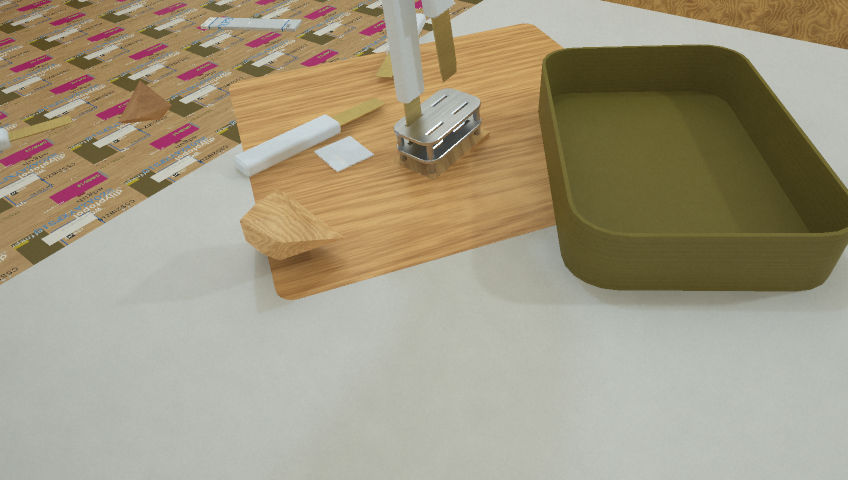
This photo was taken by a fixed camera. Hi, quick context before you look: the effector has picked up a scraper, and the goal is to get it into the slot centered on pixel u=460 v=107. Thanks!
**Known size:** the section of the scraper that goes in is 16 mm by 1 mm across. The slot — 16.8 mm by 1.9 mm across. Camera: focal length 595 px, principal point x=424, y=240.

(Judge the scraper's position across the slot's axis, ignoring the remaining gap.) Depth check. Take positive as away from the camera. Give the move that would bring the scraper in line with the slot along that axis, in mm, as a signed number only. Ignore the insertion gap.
+6
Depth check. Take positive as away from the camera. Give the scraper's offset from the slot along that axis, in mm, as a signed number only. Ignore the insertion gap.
-6
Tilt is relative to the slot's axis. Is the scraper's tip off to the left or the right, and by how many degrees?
The right, 4°
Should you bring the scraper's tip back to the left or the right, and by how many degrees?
The left, 4°
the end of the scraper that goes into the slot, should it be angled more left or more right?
left
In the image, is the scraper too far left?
Yes
